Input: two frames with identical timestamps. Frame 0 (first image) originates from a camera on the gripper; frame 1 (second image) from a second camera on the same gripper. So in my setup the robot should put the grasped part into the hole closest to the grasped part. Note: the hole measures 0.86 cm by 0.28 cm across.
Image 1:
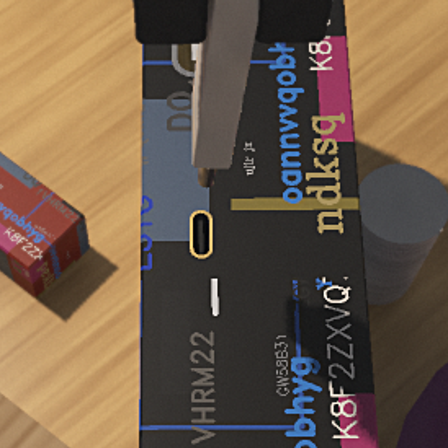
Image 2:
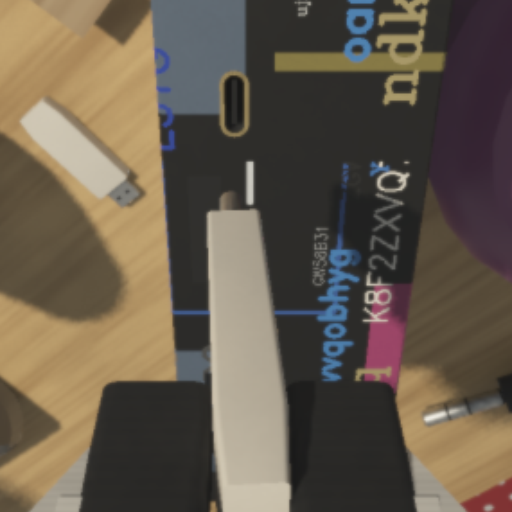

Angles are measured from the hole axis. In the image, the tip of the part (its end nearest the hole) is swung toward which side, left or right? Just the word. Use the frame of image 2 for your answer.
left
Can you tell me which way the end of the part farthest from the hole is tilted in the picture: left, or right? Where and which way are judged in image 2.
Right
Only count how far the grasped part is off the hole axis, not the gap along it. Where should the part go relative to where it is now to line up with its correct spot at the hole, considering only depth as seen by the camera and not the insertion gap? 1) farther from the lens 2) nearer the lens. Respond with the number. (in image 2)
2
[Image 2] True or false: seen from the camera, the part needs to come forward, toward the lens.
True
